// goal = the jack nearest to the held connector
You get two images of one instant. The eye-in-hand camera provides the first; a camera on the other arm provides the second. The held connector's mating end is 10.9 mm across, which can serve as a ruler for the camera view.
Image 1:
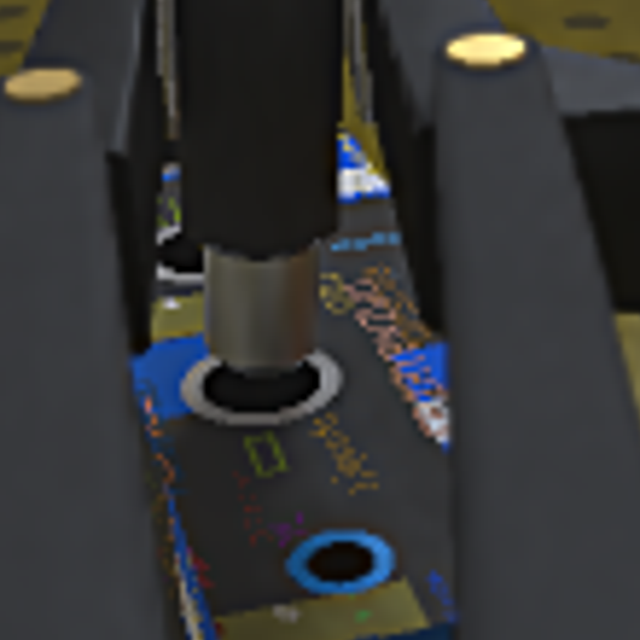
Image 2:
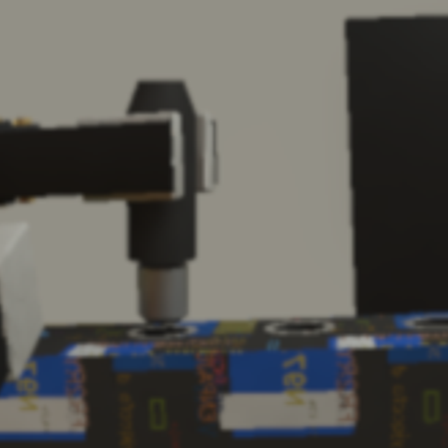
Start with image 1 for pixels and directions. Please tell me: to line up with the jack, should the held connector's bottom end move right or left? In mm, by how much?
0 mm
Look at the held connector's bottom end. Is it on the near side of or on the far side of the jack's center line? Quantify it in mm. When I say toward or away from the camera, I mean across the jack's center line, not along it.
Far side, 1 mm
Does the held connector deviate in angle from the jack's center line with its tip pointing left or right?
Left
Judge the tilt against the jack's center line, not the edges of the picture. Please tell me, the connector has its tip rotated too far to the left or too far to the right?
Too far to the left.
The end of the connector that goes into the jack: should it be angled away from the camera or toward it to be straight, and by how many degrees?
Away from the camera, 4°
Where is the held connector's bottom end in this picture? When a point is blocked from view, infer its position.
[262, 357]
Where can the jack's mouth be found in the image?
[261, 382]
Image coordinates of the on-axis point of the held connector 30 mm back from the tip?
[258, 54]
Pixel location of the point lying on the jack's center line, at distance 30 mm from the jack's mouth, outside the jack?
[234, 91]
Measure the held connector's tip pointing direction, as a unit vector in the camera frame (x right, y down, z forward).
[0.00, 0.97, 0.25]
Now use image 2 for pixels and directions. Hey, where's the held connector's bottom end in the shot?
[163, 320]
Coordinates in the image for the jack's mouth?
[162, 331]
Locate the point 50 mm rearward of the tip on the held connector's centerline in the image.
[160, 88]
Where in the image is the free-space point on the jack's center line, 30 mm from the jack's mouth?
[154, 193]
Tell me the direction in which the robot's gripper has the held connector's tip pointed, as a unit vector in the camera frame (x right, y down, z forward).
[-0.02, 0.98, 0.22]
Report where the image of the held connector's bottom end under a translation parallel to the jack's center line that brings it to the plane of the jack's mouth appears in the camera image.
[164, 331]
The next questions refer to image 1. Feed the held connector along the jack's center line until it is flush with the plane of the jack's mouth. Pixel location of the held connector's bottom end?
[265, 379]
